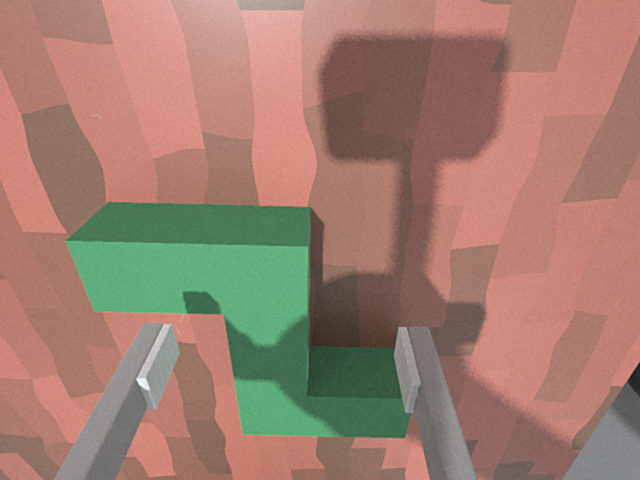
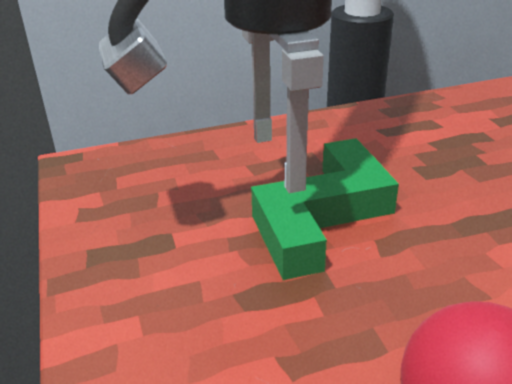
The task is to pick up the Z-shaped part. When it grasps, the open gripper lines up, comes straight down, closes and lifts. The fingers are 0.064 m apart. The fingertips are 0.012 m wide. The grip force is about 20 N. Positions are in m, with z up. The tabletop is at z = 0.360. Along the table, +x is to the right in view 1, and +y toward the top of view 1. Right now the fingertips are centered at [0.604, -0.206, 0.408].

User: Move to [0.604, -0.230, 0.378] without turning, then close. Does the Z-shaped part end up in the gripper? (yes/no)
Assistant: yes

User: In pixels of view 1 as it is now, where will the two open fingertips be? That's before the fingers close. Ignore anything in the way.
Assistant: [215, 323] and [377, 325]

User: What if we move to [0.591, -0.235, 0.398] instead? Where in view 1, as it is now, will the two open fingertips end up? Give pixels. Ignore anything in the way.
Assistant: [164, 374] and [344, 376]

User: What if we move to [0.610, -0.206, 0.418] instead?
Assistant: [186, 367] and [425, 370]
